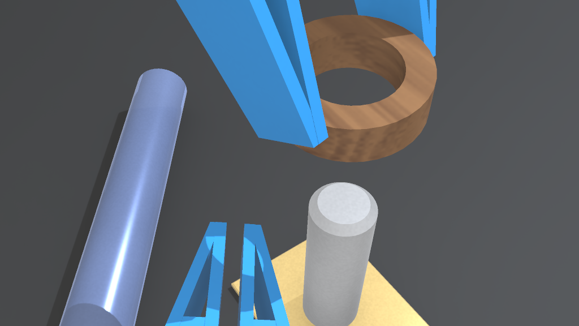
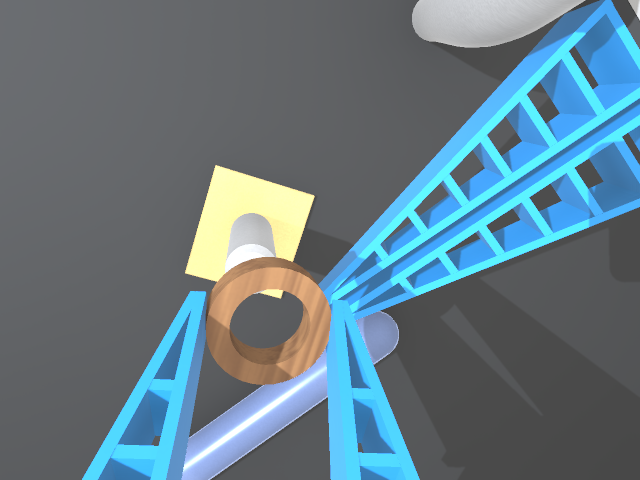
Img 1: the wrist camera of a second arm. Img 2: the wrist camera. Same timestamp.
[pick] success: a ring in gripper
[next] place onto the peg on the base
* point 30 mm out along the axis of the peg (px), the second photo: [251, 308]
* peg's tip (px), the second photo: [251, 271]
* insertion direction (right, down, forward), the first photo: [-0.01, 0.68, 0.73]
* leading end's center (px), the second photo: [265, 313]
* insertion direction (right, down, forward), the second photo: [-0.13, -0.26, 0.96]
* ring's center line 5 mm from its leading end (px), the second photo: [268, 321]
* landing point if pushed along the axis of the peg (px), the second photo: [263, 270]
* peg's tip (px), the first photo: [343, 202]
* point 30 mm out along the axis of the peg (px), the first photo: [356, 106]
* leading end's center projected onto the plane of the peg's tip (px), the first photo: [336, 212]
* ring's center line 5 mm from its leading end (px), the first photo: [350, 82]
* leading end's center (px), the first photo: [349, 101]
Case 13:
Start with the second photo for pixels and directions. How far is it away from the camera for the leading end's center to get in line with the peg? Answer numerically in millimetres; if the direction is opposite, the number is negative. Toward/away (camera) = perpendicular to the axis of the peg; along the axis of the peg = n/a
0
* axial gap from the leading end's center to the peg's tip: 34 mm
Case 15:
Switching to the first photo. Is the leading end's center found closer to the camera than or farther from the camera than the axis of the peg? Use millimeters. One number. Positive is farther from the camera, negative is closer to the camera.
-3
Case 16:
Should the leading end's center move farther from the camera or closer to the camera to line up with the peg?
farther
